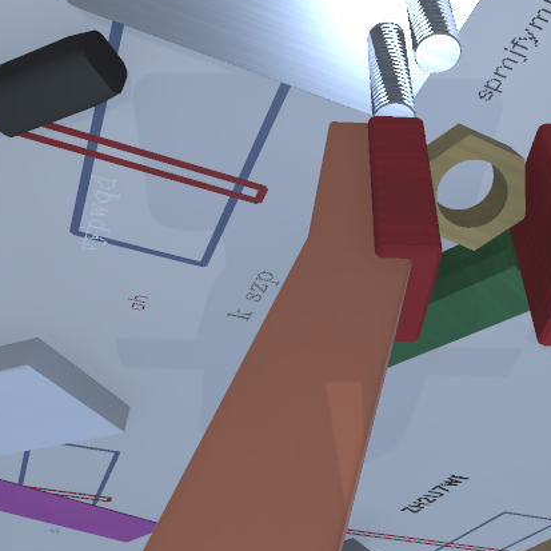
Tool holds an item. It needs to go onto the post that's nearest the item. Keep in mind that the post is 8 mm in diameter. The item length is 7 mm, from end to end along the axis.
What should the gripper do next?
Swing the item's tail end 8° left and 26° to the far side, pivoting on its leading end. Move the item 0.7 mm to the far side. Then slide it straight on.
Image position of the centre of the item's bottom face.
(460, 178)
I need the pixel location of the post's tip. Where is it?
(437, 54)
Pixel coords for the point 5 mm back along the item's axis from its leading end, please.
(469, 189)
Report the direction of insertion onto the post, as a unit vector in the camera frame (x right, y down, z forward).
[-0.01, -0.72, 0.69]
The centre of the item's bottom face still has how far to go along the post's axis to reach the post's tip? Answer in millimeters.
29.7 mm
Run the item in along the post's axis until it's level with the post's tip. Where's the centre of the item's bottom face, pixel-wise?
(435, 50)
